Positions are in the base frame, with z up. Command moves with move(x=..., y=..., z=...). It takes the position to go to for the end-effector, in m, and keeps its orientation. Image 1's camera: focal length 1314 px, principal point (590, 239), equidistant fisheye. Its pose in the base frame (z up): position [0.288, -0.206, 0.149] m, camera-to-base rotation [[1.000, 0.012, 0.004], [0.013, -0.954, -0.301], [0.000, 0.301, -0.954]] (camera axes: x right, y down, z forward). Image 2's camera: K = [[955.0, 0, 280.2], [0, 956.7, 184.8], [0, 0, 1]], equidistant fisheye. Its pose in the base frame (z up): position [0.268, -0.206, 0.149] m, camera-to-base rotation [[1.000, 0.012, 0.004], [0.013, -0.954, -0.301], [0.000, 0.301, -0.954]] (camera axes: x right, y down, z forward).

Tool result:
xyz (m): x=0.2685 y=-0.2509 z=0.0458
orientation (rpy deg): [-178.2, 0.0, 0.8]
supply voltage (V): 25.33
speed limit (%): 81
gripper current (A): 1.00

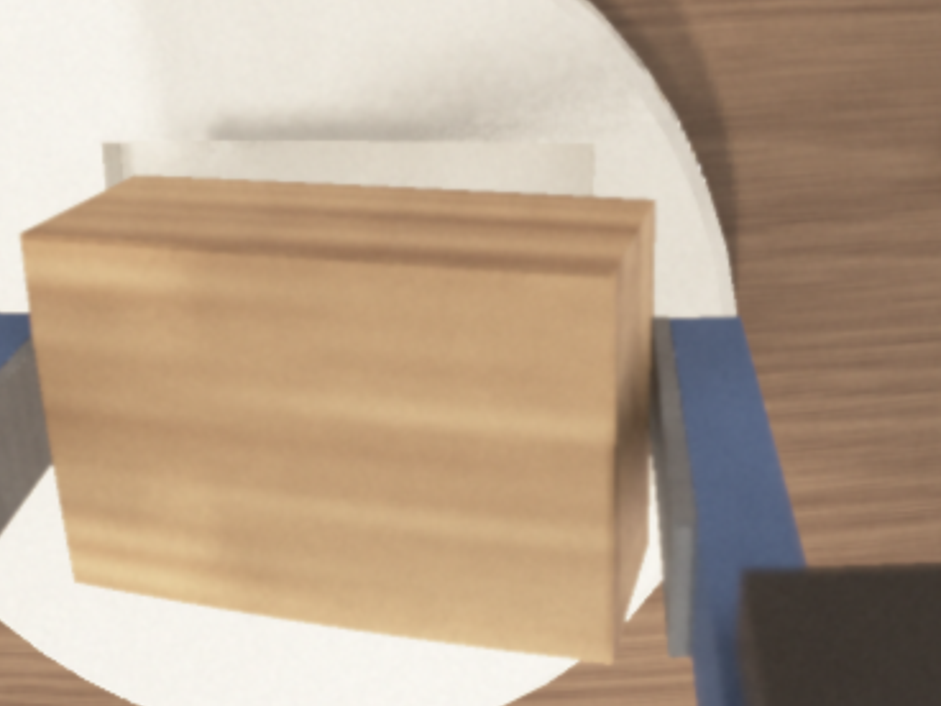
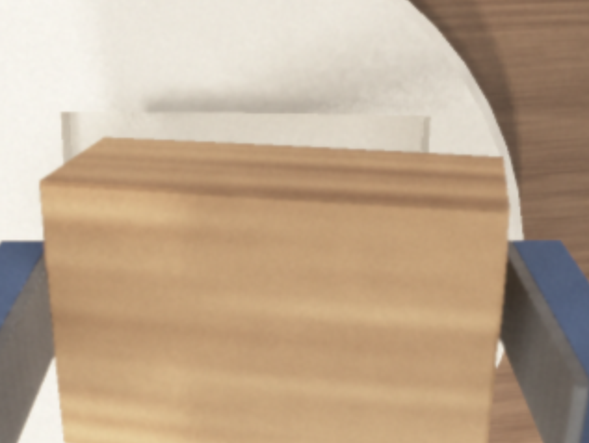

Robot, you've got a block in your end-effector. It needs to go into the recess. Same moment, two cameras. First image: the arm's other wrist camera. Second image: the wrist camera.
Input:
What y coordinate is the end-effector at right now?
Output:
-0.2509 m
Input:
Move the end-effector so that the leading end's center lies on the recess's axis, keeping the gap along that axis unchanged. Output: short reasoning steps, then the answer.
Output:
Now at x=0.2685 y=-0.2509 z=0.0458
Move by x=-0.0072 y=-0.0019 z=0.0000
x: 0.2685 - 0.0072 = 0.2613
y: -0.2509 - 0.0019 = -0.2528
z: 0.0458 + 0.0000 = 0.0458
Answer: move(x=0.2613, y=-0.2528, z=0.0458)
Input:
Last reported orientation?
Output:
[-178.2, 0.0, 0.8]
